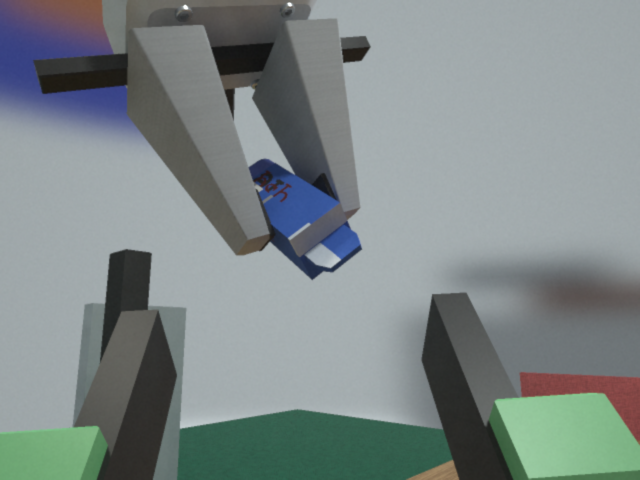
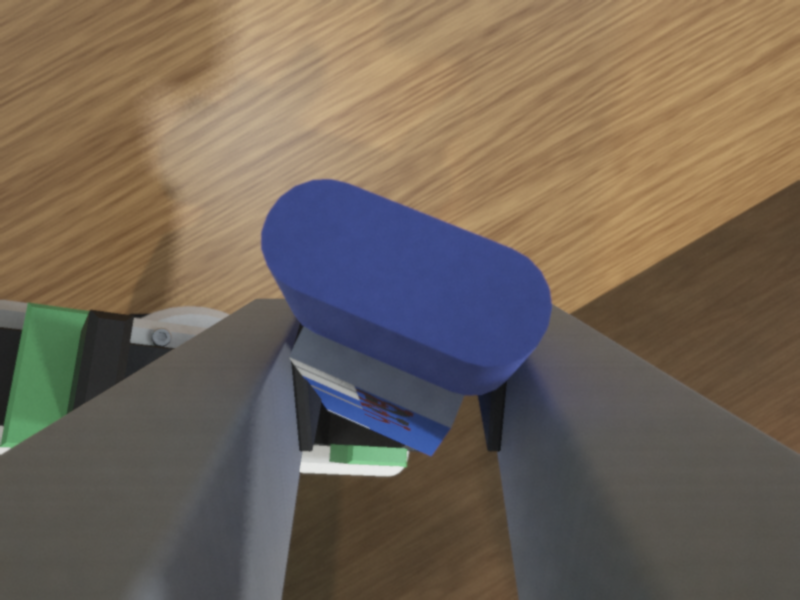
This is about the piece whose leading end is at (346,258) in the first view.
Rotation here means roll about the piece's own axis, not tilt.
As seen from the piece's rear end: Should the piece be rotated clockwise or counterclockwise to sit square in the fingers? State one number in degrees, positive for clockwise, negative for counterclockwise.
-24
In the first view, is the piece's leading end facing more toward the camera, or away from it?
toward
